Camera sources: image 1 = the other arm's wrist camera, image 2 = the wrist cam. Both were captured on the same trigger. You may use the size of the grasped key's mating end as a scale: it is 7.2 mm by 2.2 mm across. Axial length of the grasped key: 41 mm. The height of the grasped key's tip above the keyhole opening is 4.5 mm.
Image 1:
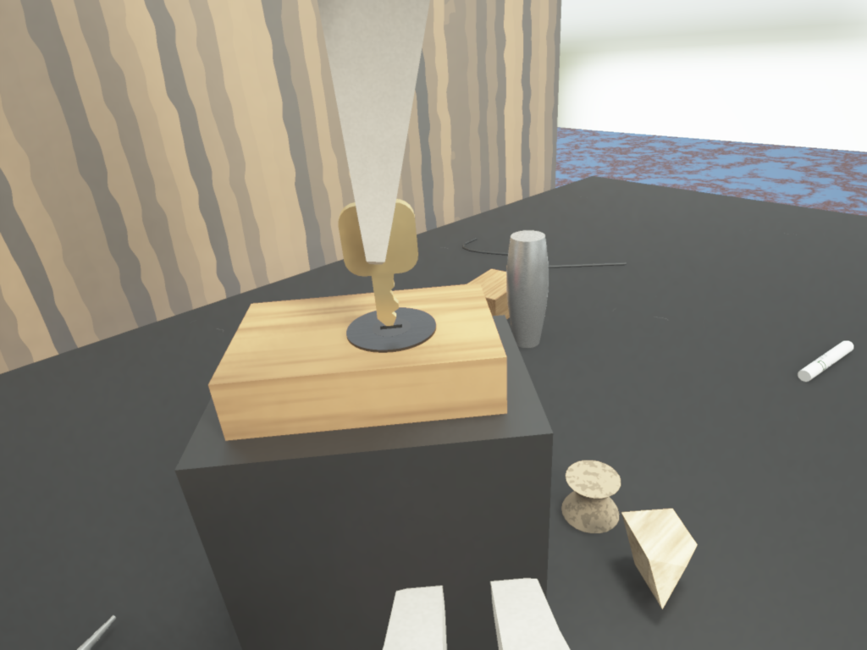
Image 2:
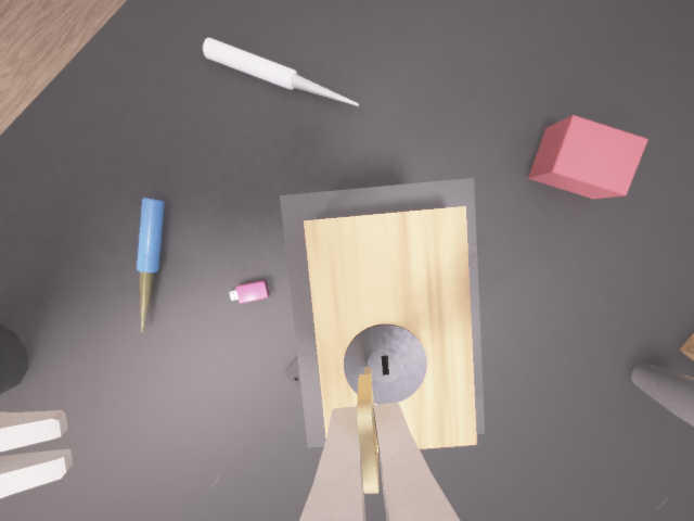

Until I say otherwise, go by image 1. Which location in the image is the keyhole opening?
[391, 327]
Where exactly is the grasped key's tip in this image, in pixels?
[389, 323]
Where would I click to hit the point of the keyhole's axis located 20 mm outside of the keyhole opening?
[384, 272]
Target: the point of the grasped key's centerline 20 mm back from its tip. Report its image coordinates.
[382, 268]
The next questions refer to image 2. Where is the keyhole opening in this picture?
[385, 365]
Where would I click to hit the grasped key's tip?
[368, 372]
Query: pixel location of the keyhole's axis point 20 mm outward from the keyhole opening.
[393, 395]
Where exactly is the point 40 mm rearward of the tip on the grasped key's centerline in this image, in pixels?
[368, 458]
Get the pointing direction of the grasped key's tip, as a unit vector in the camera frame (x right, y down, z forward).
[0.07, -0.12, 0.99]
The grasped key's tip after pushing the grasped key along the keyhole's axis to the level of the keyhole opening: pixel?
[367, 366]
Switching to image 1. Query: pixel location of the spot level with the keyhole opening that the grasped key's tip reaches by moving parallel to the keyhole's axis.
[391, 336]
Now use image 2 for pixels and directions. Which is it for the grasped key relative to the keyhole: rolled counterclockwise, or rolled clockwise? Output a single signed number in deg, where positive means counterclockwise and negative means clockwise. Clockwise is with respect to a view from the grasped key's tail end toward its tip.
0
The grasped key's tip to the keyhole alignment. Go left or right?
Right
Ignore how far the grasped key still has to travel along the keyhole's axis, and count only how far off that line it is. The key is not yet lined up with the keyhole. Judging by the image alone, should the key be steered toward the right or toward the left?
Toward the right
